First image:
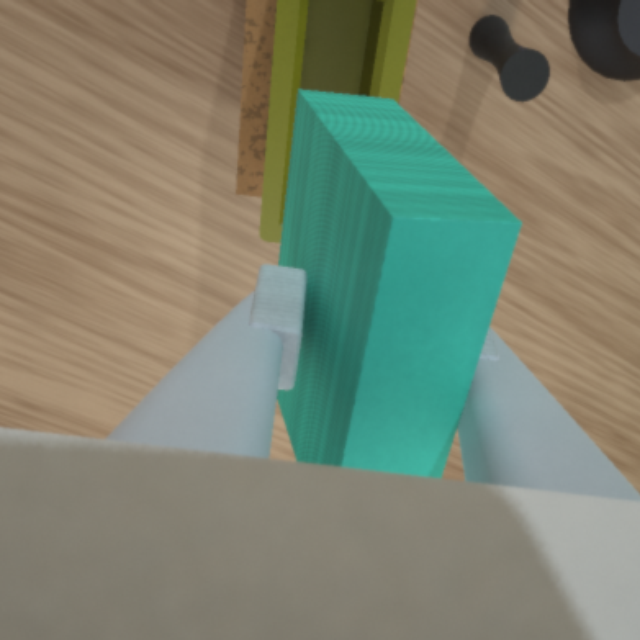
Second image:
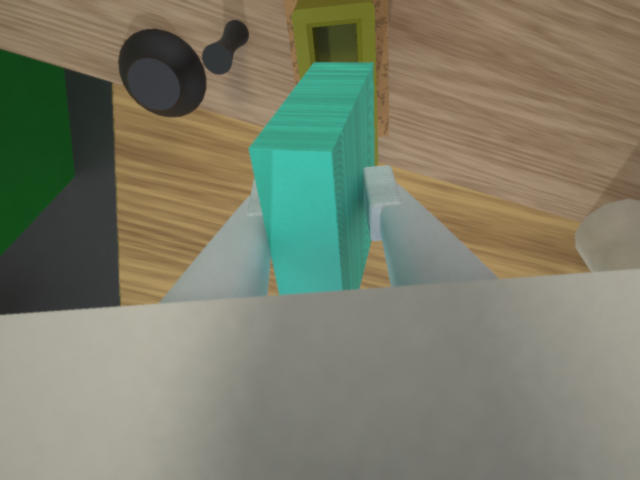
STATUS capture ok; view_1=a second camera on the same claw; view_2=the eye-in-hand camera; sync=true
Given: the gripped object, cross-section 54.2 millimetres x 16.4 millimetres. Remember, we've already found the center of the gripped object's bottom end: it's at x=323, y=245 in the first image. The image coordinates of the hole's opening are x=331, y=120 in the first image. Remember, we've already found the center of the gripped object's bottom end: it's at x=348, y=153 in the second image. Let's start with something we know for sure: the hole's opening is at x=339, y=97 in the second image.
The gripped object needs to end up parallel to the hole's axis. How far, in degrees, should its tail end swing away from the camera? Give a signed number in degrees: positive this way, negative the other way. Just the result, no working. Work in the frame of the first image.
-2

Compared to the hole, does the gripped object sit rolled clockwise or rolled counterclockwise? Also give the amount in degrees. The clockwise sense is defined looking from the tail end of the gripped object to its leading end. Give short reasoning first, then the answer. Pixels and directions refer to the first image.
Across its leading end, its midline runs from x=280, y=243 to x=365, y=246
Matched to the hole, that would run from x=280, y=244 to x=365, y=245
So it's rolled about 1° clockwise
Answer: clockwise, 1 degree

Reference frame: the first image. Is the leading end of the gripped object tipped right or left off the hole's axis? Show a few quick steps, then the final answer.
Leading end at x=323, y=245
30 mm back along its center line: x=370, y=332
If it were straight, that would be at x=330, y=333
The difference has a component of 40.1 px right
At about 6.5 px/mm, that's 40.1 / 6.5 = 6.2 mm
Its tail end leans asin(6.2 / 30) = 12° that way, so its leading end points left
Answer: left

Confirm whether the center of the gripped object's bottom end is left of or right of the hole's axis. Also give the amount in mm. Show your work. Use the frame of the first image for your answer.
Leading end at x=323, y=245, hole at x=331, y=120
Gap along the axis ≈ 59.9 mm
Pushed straight in, it lands at x=315, y=137
Its miss has a component of 17.6 px left
Scale that way ≈ 4.01 px/mm
Offset = 17.6 / 4.01 = 4.4 mm
Answer: left, 4.4 mm

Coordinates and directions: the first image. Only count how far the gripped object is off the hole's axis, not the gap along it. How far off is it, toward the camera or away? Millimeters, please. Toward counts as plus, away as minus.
-3.7 mm

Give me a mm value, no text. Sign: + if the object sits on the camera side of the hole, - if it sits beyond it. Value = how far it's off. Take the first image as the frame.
-3.7
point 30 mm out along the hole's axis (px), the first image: x=337, y=164
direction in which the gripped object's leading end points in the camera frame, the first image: [-0.28, -0.60, 0.75]
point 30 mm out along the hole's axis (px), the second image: x=338, y=127
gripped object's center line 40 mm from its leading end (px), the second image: x=314, y=234
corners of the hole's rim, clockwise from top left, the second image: x=311, y=28, x=356, y=24, x=362, y=154, x=325, y=157
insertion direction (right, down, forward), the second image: [0.04, -0.62, 0.78]
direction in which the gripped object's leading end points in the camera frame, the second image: [0.24, -0.63, 0.74]
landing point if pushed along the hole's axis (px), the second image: x=346, y=85

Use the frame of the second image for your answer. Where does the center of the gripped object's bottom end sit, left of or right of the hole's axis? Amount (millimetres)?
right, 3.1 mm

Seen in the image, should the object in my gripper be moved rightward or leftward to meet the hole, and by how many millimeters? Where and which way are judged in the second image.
Leftward, 3.1 mm

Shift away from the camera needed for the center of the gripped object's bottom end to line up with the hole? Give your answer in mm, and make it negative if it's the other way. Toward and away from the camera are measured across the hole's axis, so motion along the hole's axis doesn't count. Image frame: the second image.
4.8

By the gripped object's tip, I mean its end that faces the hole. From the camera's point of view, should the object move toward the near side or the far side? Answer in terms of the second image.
Toward the far side.
